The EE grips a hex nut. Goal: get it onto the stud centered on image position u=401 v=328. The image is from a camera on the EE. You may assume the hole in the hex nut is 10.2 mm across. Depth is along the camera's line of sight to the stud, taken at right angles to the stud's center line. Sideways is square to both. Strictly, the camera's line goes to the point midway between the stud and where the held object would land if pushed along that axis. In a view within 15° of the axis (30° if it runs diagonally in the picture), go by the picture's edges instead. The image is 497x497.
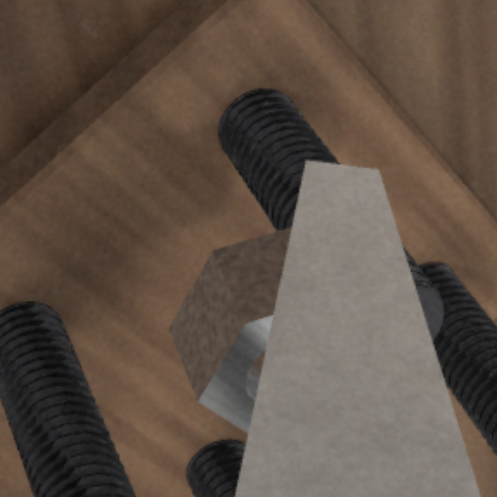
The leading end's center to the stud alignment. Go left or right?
right

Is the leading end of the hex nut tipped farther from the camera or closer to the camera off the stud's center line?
closer

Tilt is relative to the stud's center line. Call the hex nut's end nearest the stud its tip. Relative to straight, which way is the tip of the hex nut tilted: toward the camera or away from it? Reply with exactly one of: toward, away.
toward

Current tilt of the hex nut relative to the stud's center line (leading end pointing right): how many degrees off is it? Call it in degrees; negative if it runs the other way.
5

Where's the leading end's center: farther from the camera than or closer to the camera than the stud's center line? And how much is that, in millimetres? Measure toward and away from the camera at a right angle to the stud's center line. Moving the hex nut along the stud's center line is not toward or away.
15 mm closer

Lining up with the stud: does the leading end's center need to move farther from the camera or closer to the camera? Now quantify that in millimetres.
15 mm farther

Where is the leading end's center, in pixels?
x=269, y=294

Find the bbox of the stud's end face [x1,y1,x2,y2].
[355, 287, 446, 367]

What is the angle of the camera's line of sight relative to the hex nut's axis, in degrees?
52

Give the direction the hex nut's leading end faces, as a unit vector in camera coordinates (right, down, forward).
[-0.36, -0.70, 0.61]

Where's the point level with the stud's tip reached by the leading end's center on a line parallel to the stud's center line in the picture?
x=263, y=284

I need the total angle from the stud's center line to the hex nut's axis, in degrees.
9
